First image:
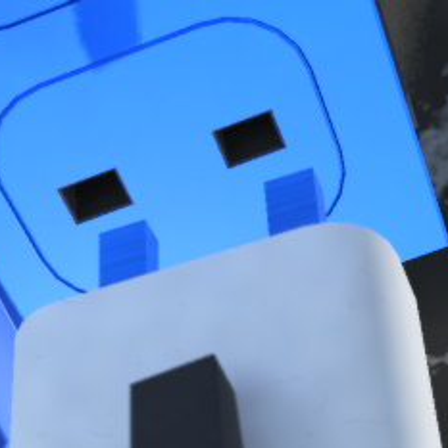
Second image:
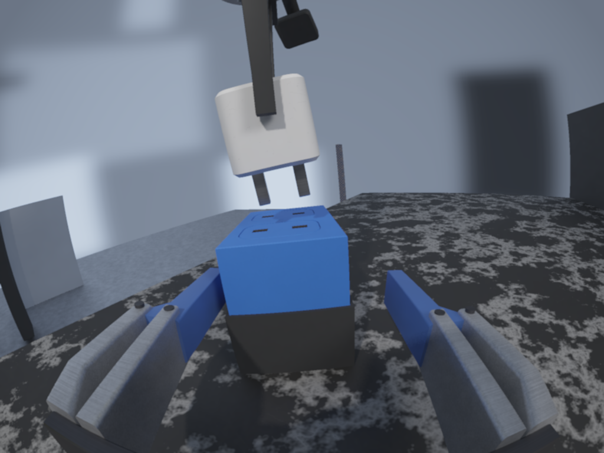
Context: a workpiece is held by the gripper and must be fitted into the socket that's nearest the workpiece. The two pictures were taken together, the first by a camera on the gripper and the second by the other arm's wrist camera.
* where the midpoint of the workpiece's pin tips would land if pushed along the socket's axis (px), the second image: (287, 227)
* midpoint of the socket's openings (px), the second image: (279, 228)

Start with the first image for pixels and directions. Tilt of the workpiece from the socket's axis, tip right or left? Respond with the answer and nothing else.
right

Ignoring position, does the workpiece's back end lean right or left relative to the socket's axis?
left
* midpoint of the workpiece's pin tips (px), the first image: (209, 209)
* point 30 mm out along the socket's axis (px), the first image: (192, 301)

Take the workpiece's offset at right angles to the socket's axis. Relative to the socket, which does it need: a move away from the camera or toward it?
away

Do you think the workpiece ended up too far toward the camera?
Yes
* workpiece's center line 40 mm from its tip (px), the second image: (268, 127)

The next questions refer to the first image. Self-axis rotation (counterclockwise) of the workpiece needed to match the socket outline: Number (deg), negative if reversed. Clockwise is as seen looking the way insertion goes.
-1
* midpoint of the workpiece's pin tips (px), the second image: (285, 200)

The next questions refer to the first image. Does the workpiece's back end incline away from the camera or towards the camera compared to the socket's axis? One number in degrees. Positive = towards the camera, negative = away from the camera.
-10

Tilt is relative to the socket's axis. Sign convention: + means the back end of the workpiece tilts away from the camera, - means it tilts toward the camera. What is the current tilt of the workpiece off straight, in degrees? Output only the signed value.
+10
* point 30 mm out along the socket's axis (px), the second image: (273, 174)
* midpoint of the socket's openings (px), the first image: (172, 168)

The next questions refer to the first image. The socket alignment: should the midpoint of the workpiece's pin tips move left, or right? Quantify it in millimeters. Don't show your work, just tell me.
left, 3.9 mm

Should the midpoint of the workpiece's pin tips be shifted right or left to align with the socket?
left
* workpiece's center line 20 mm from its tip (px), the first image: (217, 327)
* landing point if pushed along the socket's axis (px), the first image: (198, 146)

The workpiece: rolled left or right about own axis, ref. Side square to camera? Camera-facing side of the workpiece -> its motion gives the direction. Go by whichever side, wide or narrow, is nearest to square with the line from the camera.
left
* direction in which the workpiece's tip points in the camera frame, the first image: [-0.10, -0.82, 0.57]
